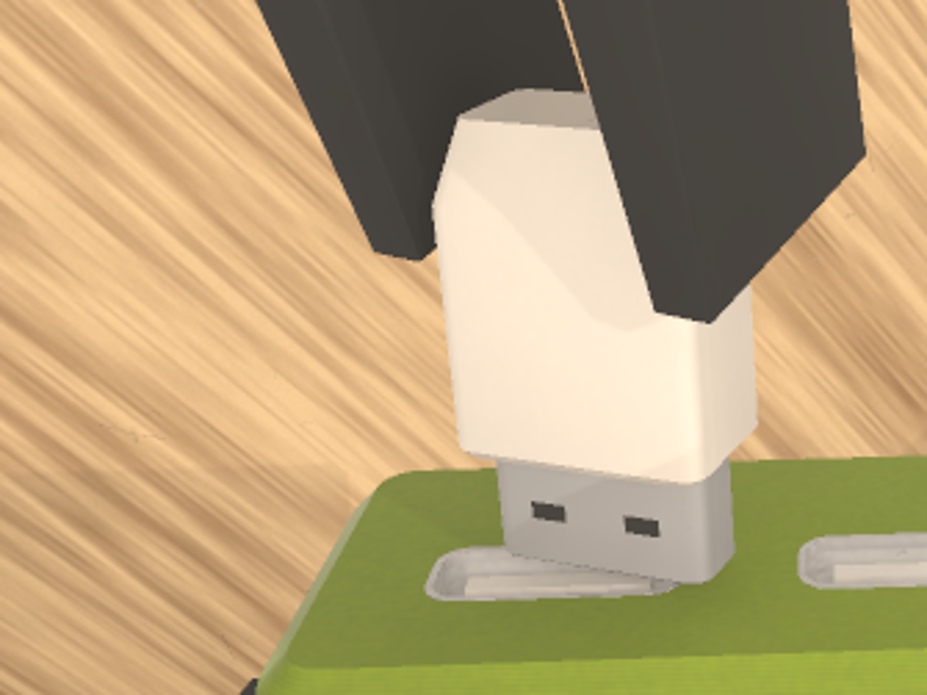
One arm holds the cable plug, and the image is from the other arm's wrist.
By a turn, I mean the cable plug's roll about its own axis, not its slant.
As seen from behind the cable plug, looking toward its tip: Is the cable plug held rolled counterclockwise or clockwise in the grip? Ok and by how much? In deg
counterclockwise, 10 degrees
